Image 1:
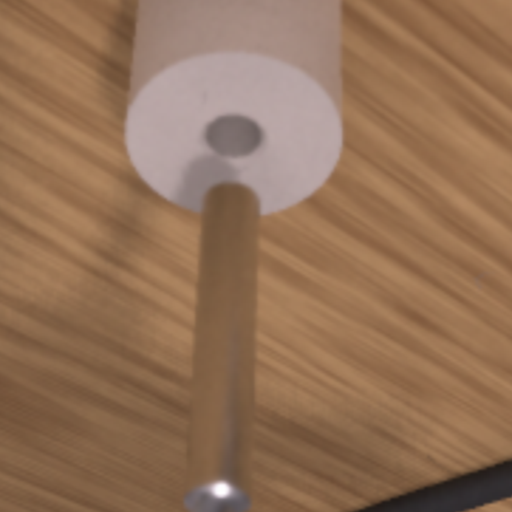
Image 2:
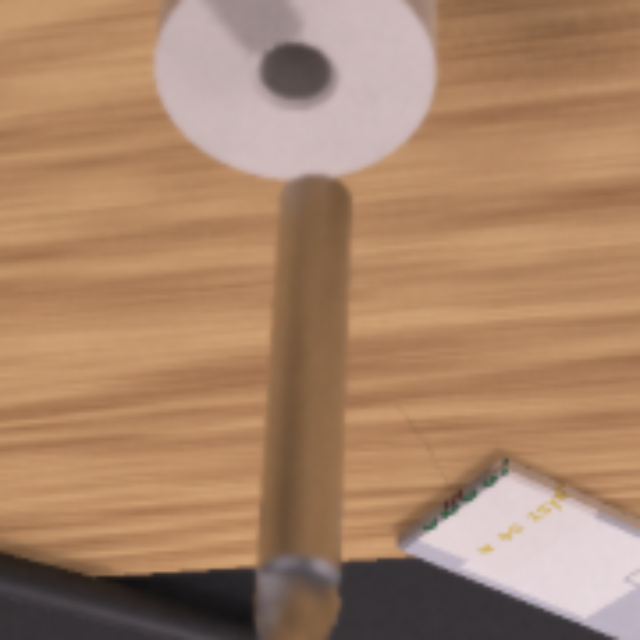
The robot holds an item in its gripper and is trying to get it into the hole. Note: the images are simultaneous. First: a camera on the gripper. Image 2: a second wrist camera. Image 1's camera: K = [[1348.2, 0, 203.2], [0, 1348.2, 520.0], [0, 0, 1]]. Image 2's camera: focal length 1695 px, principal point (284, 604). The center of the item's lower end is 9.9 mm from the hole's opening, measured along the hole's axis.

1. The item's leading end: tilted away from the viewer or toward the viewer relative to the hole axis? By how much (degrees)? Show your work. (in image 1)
Leading end at (231, 198)
20 mm back along its center line: (223, 381)
If it were straight, that would be at (223, 381)
The difference has a component of 0.0 px toward the viewer
At about 7.62 px/mm, that's 0.0 / 7.62 = 0.0 mm
Its rear end leans asin(0.0 / 20) = 0° that way
=> 0 degrees

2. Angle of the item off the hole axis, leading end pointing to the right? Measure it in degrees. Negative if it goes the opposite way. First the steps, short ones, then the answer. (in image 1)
Leading end at (231, 198)
20 mm back along its center line: (223, 381)
If it were straight, that would be at (223, 381)
The difference has a component of 0.0 px to the left
At about 12.54 px/mm, that's 0.0 / 12.54 = 0.0 mm
Its rear end leans asin(0.0 / 20) = 0° that way
=> 0

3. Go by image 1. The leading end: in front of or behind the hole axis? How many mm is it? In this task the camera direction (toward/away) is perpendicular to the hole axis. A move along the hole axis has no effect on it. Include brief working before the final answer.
Image 1: leading end at (231, 198), hole at (233, 140)
Image 2: leading end at (315, 195), hole at (294, 76)
Let g be the gap along the axis, d the offset away from image 1's camera, and s the offset to the right in image 1
s ≈ 0.0 mm
In image 1 it looks 4.9 mm out along the axis: 0.68 g + 0.73 d = 4.9
In image 2 it looks 7.7 mm out along the axis: 0.66 g - 0.47 d + 0.58 s = 7.7
Solving: g = 9.9 mm, d = -2.5 mm
=> in front, 2.5 mm

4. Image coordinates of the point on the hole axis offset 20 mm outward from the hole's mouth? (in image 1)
(226, 306)

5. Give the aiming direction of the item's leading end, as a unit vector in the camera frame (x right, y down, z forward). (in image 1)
[0.04, -0.85, 0.52]

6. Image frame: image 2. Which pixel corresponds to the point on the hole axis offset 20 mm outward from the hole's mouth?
(282, 288)

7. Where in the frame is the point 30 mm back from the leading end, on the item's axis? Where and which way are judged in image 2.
(299, 558)

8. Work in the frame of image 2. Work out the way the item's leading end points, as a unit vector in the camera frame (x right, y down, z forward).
[0.04, -0.85, 0.52]

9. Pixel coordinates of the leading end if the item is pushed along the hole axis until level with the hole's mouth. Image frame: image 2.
(320, 96)

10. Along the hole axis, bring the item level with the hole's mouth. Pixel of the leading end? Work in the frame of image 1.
(234, 119)

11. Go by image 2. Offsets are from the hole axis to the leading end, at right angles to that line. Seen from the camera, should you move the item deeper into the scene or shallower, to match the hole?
Shallower

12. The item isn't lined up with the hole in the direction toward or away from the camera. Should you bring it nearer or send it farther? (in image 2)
Nearer
